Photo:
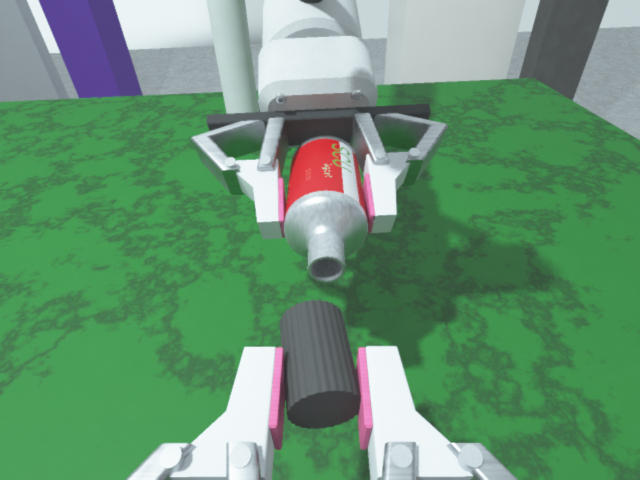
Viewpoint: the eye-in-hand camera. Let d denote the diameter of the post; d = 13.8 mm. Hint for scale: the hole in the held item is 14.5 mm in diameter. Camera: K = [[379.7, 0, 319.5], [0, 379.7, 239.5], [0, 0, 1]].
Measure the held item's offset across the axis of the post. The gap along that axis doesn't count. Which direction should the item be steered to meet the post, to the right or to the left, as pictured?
It should be steered to the right.
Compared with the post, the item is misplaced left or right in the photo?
Left
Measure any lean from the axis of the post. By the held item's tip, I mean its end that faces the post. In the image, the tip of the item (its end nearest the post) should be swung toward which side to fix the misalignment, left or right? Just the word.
right
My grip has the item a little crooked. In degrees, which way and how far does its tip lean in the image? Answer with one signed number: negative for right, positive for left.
8°
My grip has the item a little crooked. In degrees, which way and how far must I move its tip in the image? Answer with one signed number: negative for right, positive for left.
-8°
